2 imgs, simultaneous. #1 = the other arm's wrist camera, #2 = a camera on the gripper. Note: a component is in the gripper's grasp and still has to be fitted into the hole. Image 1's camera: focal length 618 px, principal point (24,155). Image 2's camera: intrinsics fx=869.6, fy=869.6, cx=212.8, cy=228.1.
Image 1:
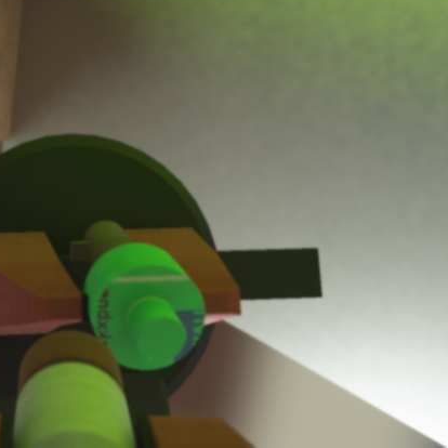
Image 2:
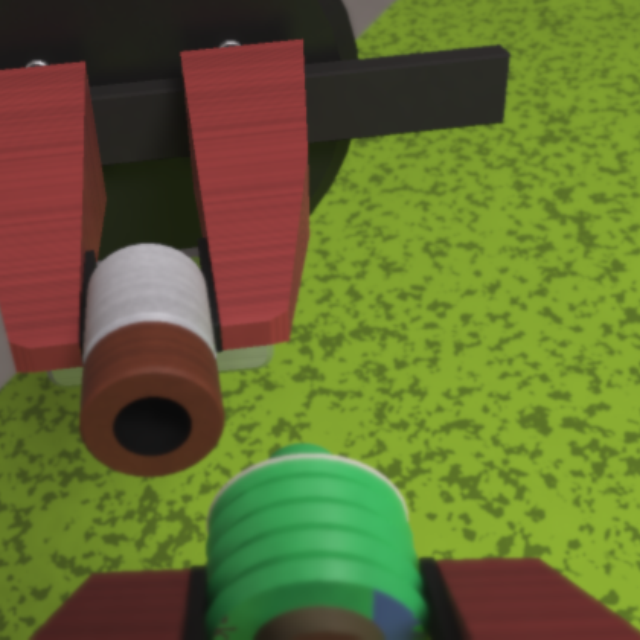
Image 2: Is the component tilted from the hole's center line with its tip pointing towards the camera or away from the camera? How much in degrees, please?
0°
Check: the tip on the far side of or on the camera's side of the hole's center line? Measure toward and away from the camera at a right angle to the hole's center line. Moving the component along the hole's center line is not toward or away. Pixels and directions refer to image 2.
Far side
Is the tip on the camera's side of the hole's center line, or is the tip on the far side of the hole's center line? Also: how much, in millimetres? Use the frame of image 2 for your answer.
Far side, 4 mm
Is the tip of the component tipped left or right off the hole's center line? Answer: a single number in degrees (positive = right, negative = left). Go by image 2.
+6
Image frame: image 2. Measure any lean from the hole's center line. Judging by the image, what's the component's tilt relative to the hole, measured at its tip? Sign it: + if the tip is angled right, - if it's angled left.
6°
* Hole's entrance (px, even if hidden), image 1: (69,375)
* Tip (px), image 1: (162,339)
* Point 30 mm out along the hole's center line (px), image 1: (64,290)
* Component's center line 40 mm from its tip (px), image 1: (107,246)
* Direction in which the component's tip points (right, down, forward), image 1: [0.07, 0.19, -0.98]
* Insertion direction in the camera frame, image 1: [-0.04, 0.18, -0.98]
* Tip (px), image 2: (301,469)
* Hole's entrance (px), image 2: (152,427)
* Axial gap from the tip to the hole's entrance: 4 mm
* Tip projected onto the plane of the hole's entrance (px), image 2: (293,436)
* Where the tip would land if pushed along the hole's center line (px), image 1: (167,354)
